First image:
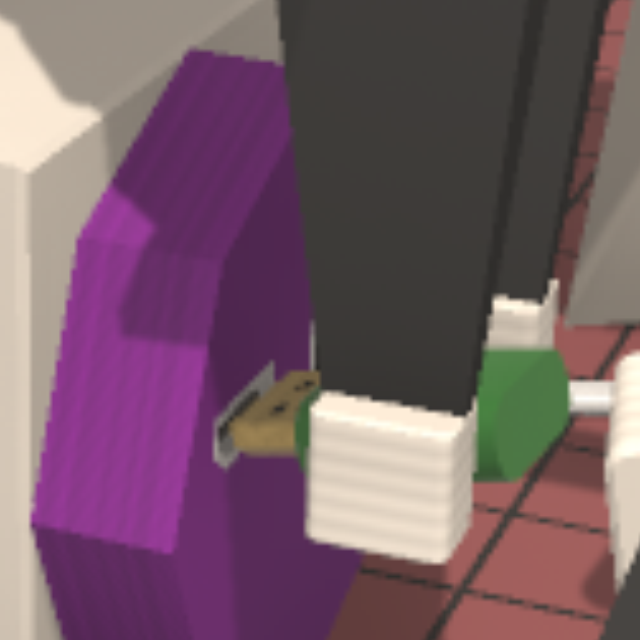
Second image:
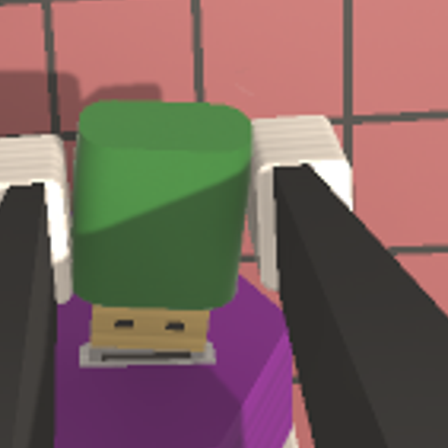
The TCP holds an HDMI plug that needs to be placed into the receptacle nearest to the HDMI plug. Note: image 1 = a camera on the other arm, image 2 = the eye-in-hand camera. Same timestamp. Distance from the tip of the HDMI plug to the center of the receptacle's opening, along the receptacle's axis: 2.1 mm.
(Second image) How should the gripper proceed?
Tilt the HDMI plug's rear end 5° left and 15° to the far side, pivoting on its leading end. Move the HDMI plug 0.7 mm to the far side. Then push it straight in.
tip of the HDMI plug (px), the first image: (262, 416)
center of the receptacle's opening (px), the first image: (244, 418)
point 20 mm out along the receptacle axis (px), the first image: (417, 453)
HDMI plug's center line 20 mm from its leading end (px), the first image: (426, 414)
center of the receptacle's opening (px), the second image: (146, 350)
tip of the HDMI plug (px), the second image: (146, 337)
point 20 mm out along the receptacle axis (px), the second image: (140, 203)
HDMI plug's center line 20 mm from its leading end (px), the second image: (157, 212)
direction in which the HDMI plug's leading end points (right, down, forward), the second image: [0.00, 0.83, 0.56]
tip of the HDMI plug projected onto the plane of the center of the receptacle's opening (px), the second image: (147, 353)
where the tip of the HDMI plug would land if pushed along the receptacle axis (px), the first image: (244, 412)
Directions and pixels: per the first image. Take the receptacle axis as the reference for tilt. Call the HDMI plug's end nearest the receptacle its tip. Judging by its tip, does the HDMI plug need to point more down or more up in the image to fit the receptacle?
up
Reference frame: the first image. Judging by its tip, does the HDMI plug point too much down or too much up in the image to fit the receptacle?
down
